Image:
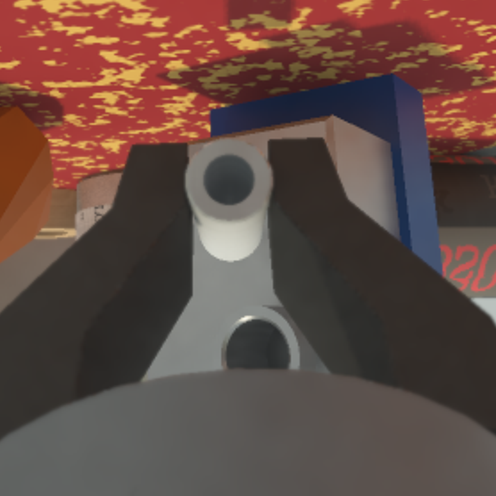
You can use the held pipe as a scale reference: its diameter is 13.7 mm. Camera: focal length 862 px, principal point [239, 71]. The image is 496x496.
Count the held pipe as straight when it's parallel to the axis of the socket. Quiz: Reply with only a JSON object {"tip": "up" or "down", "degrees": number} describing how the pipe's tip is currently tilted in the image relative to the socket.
{"tip": "down", "degrees": 4}
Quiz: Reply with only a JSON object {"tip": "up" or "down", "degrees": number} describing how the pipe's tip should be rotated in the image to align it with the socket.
{"tip": "up", "degrees": 4}
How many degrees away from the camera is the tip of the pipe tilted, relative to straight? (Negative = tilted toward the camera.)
30°
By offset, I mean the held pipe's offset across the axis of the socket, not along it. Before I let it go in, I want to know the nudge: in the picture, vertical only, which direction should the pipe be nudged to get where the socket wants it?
Down
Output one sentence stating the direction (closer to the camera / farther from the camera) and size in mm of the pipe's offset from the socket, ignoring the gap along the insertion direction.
The pipe is 4 mm farther from the camera.
